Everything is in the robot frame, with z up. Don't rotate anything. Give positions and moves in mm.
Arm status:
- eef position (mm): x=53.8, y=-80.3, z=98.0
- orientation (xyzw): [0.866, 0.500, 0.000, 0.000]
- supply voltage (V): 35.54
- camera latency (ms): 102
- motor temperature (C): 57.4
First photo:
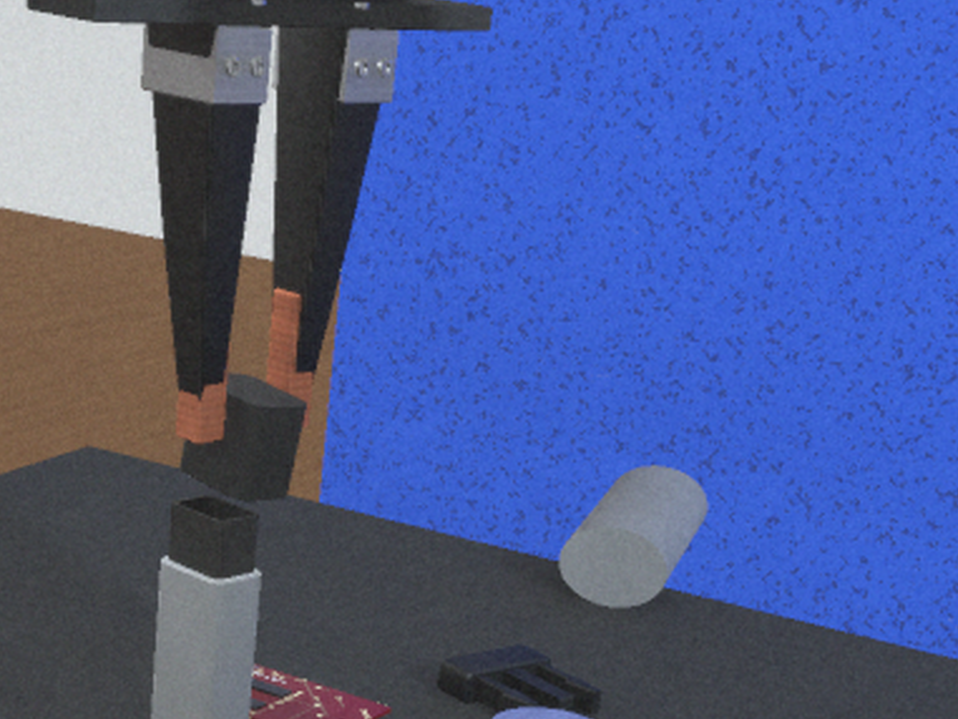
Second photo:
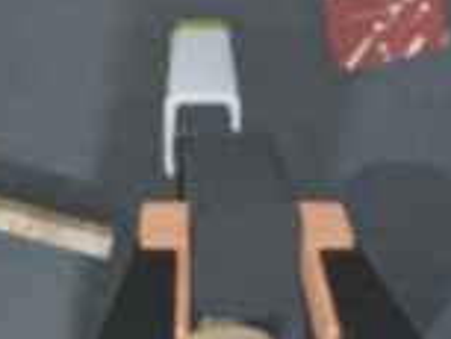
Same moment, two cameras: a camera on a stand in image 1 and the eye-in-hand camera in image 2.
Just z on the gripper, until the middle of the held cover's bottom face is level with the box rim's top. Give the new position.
x=53.8, y=-80.3, z=92.0

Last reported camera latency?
102 ms
